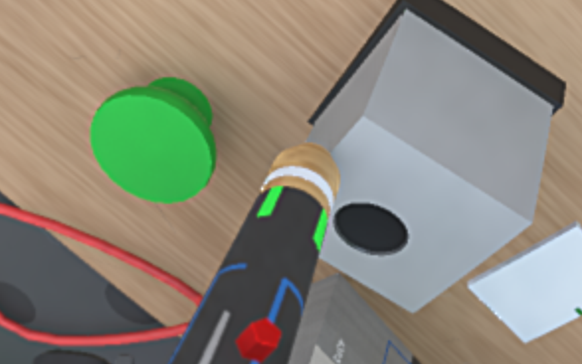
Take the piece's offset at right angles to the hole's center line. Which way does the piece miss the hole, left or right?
left
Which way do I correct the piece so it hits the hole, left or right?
right
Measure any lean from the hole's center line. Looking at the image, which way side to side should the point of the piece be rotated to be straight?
Right
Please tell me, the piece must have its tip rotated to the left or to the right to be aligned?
To the right.
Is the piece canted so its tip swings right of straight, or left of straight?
Left
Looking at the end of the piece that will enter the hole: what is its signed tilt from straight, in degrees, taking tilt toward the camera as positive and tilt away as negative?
-11°
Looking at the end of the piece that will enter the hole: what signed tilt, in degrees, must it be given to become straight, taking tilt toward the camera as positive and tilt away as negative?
11°
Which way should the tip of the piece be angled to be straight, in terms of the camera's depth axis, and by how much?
Toward the camera, 11°
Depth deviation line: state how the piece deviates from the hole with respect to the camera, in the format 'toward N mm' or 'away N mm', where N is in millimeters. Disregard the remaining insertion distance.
toward 13 mm
